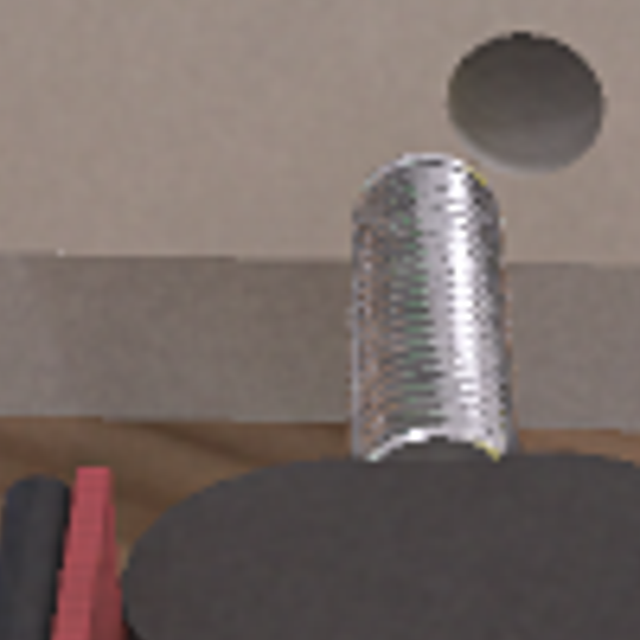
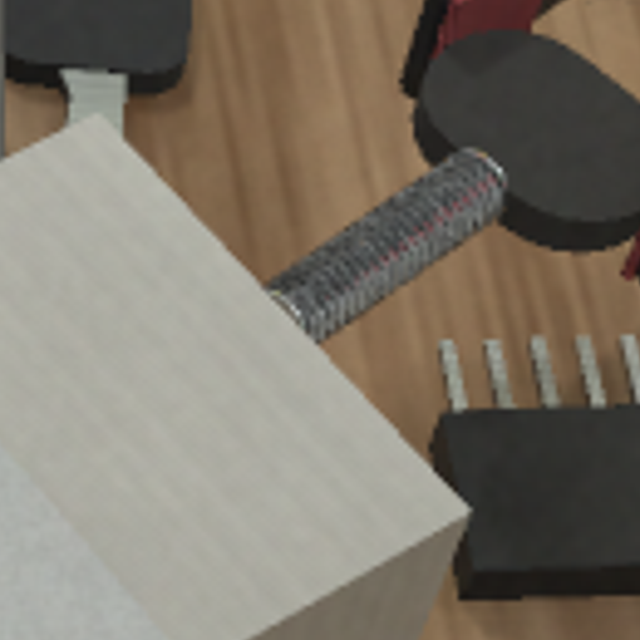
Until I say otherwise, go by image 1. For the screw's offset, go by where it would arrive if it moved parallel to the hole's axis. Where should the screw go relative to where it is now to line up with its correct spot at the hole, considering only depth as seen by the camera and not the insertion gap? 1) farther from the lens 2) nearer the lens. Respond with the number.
2
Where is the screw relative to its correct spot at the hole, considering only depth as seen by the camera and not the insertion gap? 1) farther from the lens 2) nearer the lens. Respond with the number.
1
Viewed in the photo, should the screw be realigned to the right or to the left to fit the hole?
Right
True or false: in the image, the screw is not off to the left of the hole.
False
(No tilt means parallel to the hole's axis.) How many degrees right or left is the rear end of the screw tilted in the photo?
7° right.
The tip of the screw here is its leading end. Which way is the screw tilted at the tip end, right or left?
Left
